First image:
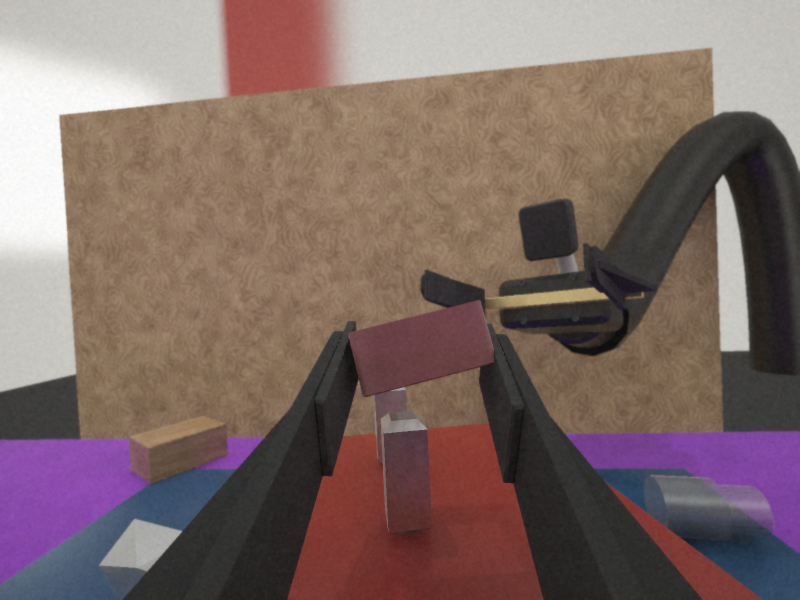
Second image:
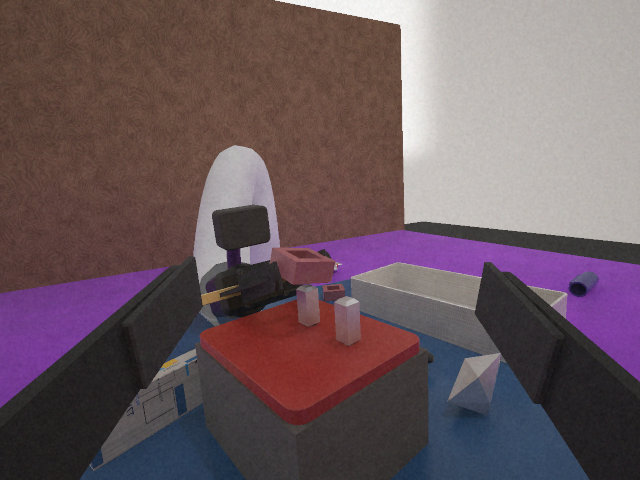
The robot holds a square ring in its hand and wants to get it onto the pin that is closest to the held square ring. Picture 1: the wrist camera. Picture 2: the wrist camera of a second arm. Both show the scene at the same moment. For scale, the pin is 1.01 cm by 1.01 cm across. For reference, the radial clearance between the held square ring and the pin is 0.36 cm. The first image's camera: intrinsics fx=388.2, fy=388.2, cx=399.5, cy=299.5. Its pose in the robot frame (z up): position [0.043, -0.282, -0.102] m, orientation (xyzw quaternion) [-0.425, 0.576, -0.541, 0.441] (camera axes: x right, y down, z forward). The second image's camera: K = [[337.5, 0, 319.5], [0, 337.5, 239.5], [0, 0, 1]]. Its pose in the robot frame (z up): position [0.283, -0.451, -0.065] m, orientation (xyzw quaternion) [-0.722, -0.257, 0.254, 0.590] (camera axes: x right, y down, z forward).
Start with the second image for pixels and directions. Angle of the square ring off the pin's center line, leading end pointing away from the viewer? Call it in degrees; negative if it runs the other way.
1.9
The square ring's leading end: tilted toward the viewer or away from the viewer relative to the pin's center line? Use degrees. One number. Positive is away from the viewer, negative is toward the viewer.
1.9
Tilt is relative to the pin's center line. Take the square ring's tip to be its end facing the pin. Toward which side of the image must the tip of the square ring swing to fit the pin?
Right
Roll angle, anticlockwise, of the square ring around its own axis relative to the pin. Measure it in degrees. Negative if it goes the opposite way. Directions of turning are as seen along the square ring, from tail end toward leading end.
-2.9
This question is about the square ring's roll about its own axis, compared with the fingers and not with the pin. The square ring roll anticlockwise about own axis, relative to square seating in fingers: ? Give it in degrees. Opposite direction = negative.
5.5
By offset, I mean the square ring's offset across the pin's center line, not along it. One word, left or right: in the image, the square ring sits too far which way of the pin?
left
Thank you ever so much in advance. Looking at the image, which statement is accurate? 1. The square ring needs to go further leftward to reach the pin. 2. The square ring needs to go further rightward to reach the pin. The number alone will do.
2
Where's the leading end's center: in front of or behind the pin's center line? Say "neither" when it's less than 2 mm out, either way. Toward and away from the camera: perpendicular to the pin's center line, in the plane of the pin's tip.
In front
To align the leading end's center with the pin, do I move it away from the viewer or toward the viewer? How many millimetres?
Away, 4.8 mm
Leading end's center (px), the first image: (424, 376)
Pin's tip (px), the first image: (402, 415)
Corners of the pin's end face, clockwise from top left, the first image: (388, 412), (413, 410), (416, 418), (391, 420)
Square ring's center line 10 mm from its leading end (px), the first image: (414, 336)
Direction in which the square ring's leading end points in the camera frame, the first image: [0.25, 0.96, -0.12]
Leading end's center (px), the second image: (299, 275)
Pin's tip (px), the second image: (306, 285)
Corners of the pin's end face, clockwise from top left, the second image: (300, 286), (307, 283), (313, 285), (305, 288)
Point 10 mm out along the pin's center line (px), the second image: (305, 270)
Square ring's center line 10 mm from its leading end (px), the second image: (302, 260)
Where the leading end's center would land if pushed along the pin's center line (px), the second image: (300, 288)
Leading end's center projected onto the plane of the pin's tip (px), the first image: (426, 411)
